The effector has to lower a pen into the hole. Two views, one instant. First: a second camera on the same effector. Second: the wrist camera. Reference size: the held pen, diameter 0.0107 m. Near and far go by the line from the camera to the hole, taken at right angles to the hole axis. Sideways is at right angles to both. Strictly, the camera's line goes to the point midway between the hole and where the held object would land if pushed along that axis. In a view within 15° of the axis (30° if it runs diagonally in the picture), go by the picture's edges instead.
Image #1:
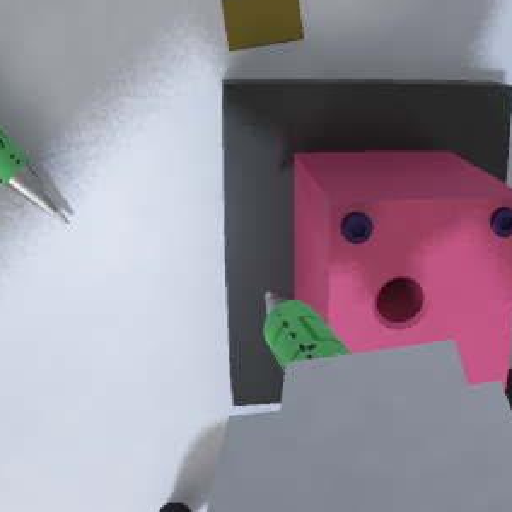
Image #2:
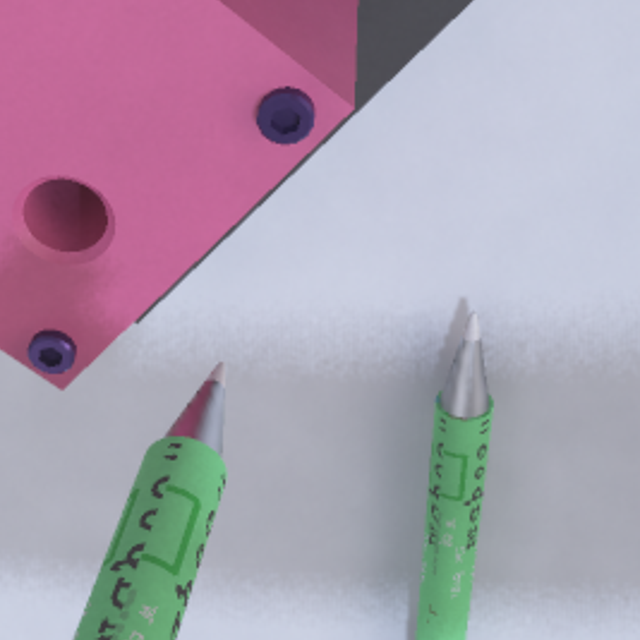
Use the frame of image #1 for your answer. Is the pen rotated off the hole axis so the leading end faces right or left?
Left

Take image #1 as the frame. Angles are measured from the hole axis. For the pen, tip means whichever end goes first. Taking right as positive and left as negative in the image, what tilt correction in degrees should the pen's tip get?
7.0°

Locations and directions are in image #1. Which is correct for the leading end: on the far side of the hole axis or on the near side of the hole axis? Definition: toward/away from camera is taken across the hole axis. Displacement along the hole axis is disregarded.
Near side

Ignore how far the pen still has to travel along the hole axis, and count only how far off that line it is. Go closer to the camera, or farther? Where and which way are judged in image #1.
Farther.

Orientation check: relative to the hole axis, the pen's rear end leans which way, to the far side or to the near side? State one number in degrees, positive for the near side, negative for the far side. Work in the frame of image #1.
+1.8
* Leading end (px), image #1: [268, 294]
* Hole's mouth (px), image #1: [402, 302]
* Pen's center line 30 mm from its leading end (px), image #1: [303, 344]
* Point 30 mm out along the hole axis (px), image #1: [446, 363]
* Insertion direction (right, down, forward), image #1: [-0.25, -0.30, 0.92]
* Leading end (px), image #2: [221, 364]
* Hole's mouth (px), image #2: [63, 221]
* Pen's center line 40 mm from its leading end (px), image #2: [146, 577]
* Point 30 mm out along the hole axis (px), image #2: [15, 366]
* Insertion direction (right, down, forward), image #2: [0.19, -0.64, 0.74]
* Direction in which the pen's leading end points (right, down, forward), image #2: [0.31, -0.63, 0.71]
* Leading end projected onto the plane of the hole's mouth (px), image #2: [222, 363]
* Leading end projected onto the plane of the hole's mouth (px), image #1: [267, 293]

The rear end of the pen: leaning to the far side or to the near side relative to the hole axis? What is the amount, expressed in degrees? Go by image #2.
Far side, 1.7 deg
